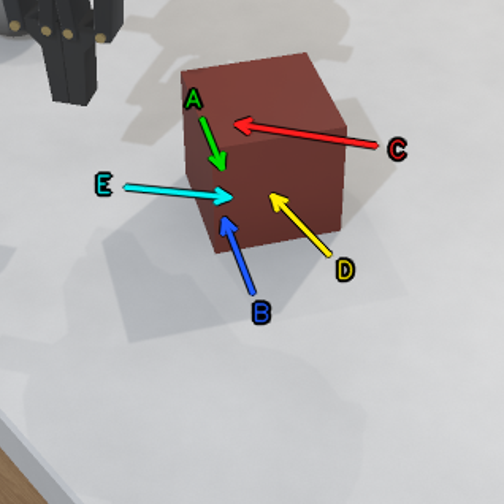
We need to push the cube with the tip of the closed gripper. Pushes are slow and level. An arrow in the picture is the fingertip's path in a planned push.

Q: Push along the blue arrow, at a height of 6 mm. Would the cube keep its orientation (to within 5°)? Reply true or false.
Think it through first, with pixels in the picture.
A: The push goes from (252, 292) to (224, 219).
In the picture, it goes mostly up.
The center of mass is at (261, 151). Projected to the push's height, it's at (261, 191).
The push's line passes left of the center of mass.
Pushing up, left of the center of mass, turns it clockwise.
Answer: false
